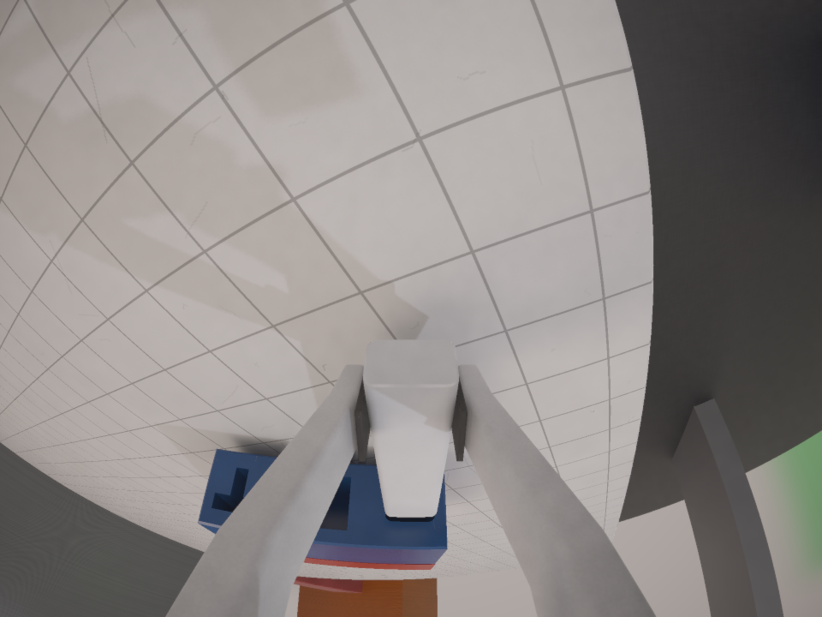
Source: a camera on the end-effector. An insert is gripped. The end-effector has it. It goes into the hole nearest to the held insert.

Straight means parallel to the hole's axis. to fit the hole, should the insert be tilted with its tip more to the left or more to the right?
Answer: left
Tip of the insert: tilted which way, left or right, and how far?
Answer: 3.6° to the right
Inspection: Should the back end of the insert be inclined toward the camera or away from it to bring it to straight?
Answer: The back end should be inclined 2.9° toward the camera.
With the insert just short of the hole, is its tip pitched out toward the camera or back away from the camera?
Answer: Out toward the camera
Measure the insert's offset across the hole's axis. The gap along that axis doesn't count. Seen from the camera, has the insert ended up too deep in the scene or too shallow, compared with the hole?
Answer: Too shallow
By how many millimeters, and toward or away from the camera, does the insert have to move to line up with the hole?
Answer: 1.8 mm away from the camera.
